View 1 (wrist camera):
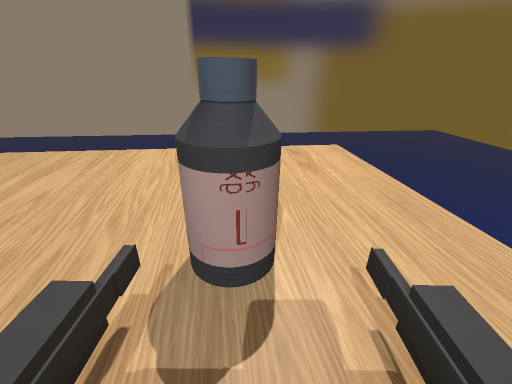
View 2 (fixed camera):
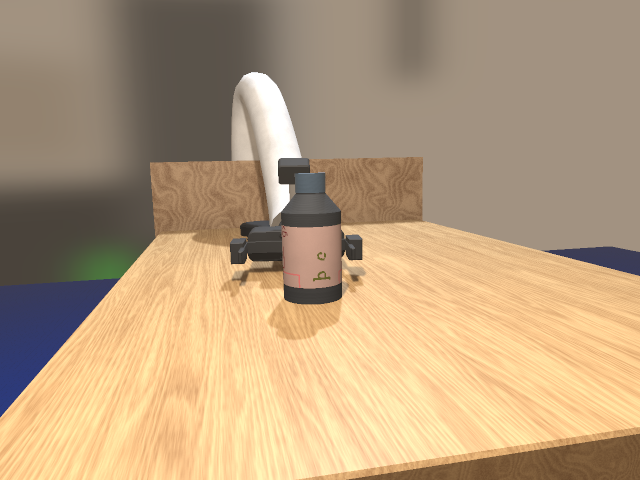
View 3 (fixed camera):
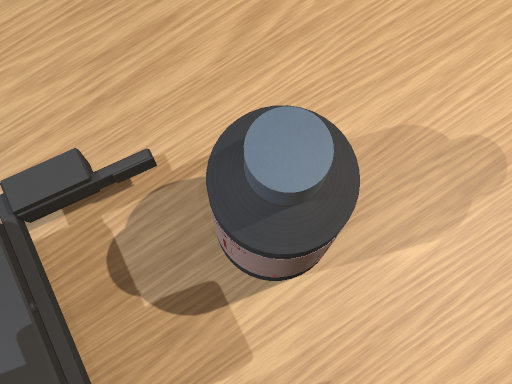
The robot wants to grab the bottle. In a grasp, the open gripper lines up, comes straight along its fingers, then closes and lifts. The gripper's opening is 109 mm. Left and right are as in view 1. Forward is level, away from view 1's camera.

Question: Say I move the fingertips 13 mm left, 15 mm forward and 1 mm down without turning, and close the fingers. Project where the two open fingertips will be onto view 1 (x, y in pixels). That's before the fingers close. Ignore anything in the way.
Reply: [126, 237] and [332, 240]

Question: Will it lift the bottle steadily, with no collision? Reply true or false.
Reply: false
